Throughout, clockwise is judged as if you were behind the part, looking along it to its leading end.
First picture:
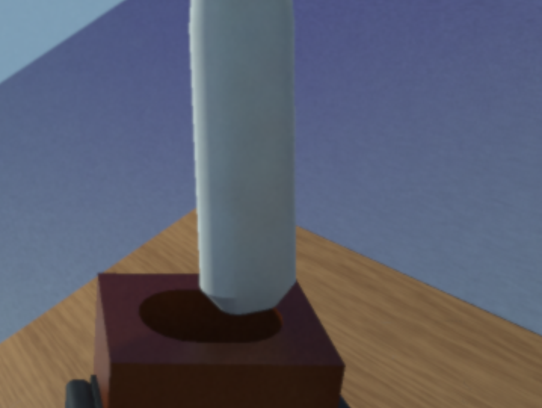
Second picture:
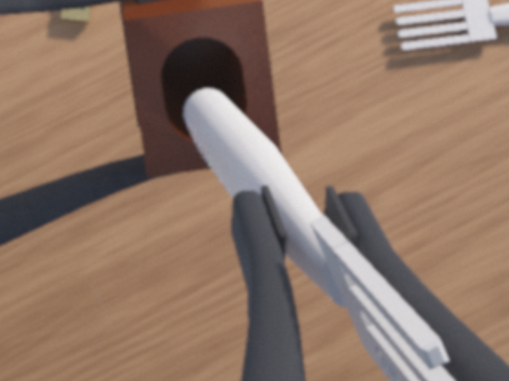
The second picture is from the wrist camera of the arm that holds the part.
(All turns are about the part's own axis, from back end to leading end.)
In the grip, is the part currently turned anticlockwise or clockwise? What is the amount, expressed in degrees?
anticlockwise, 25 deg

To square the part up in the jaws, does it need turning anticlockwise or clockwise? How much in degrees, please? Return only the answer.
clockwise, 25 deg
